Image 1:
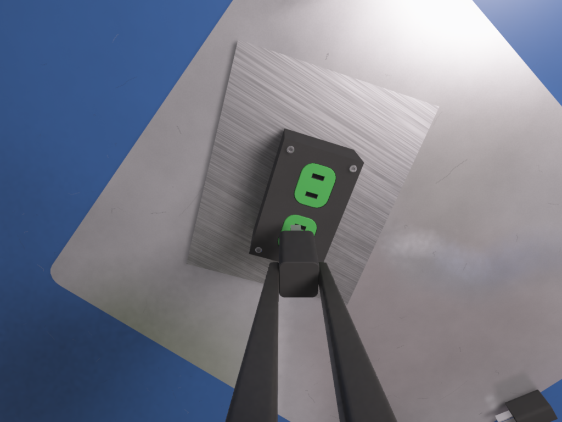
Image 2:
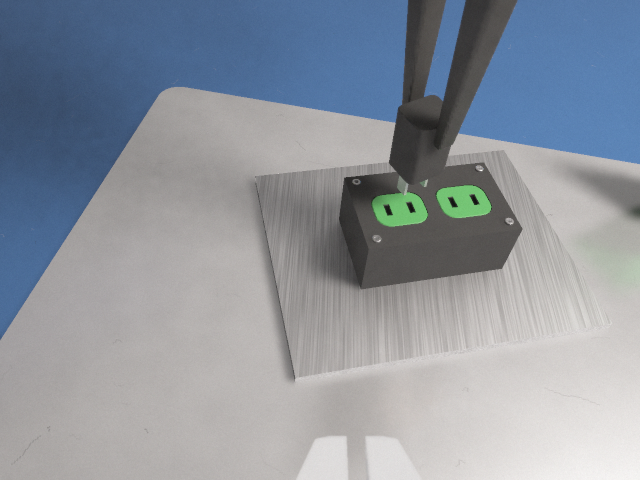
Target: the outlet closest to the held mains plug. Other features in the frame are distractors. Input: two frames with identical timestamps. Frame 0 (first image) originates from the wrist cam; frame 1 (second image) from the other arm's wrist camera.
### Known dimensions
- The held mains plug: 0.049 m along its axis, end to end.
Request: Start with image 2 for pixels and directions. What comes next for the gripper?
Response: Twist the held mains plug 17 degrees clockwise, as seen from its tail end. Shift the held mains plug 3 mm to the left and 6 mm toward the viewer. Then guide it straight in.
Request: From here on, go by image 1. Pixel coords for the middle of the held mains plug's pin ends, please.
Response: [295, 234]
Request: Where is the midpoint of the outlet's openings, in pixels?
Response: [297, 235]
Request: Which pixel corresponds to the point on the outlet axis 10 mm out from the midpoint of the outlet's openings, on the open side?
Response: [297, 242]
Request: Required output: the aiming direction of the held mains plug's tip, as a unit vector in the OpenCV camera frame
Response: [0.00, -0.43, 0.90]
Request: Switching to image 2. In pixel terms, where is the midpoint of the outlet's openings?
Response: [399, 208]
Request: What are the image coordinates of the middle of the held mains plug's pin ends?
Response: [411, 187]
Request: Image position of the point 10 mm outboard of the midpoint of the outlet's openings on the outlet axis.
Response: [402, 195]
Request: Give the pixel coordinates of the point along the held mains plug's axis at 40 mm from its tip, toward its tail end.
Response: [424, 127]
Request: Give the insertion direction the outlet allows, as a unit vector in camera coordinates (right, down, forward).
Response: [-0.06, 0.64, 0.77]
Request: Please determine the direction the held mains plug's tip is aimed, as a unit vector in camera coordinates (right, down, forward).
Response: [-0.03, 0.62, 0.78]
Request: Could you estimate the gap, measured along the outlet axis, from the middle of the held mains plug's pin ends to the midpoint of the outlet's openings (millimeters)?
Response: 11 mm
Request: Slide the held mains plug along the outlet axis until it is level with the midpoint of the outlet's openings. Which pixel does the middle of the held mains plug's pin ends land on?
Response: [407, 202]
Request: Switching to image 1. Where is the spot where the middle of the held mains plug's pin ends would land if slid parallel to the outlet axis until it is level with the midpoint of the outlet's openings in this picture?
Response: [294, 226]
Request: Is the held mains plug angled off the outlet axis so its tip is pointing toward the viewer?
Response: Yes
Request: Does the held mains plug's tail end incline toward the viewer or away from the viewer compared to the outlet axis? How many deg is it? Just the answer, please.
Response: Away, 2 degrees
